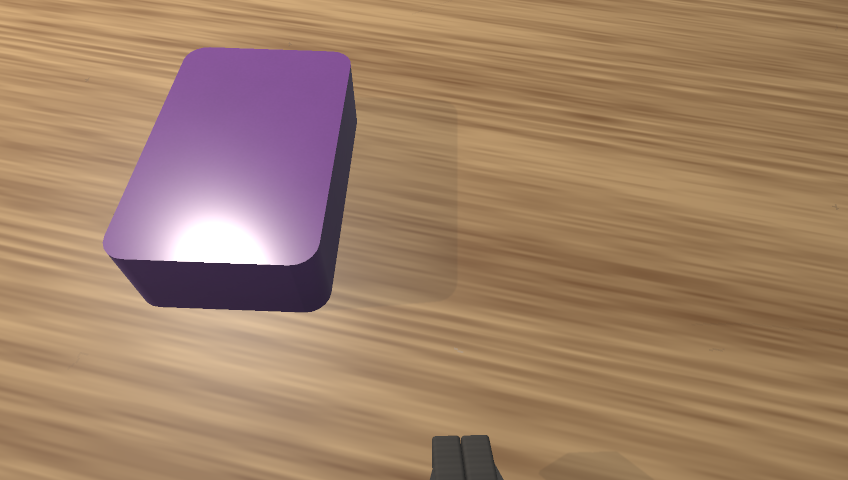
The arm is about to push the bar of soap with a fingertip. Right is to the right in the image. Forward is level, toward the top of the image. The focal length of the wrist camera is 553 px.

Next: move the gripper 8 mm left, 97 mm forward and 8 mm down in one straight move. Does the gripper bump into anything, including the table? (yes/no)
no

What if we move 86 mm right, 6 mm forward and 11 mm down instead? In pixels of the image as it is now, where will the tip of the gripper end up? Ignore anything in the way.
(827, 433)

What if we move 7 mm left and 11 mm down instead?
(426, 461)
